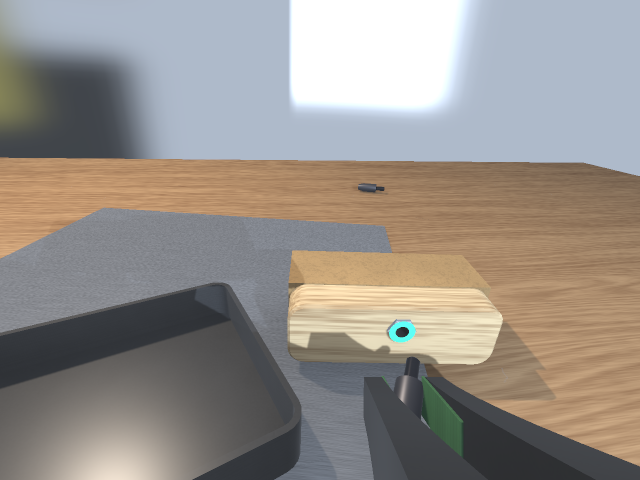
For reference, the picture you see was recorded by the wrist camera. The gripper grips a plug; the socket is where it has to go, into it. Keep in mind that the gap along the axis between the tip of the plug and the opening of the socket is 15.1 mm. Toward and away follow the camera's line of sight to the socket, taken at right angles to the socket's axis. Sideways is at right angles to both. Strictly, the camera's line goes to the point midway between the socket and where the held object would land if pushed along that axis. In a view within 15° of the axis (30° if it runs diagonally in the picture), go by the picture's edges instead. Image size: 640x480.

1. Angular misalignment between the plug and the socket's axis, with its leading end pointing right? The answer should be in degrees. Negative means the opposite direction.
24
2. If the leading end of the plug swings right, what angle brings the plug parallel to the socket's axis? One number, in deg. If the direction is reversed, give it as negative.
-24
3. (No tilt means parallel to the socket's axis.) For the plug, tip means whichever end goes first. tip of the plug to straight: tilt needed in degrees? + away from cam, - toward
+4°
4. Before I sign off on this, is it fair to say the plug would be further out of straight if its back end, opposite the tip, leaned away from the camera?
Yes
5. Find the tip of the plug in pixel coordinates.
(413, 359)
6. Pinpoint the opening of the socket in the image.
(402, 332)
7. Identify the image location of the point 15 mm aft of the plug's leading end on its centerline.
(408, 393)
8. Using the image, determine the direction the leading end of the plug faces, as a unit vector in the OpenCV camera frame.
[0.34, -0.58, 0.74]
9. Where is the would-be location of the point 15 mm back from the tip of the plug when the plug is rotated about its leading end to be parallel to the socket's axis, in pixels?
(424, 390)
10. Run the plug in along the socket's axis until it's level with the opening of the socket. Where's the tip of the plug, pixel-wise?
(404, 334)
